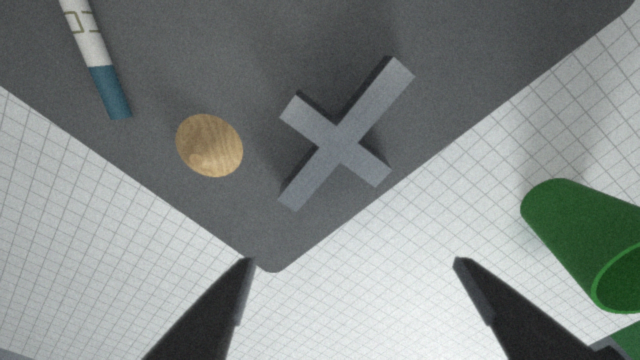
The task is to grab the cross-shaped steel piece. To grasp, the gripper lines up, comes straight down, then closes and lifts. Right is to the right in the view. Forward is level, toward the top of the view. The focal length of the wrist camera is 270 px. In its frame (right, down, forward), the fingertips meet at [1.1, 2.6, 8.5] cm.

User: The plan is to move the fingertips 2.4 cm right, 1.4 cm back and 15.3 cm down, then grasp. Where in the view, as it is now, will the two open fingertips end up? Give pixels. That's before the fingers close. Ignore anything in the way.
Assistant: [325, 143] and [398, 143]

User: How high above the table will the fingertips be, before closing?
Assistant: 1.4 cm

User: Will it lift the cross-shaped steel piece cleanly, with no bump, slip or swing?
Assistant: No.
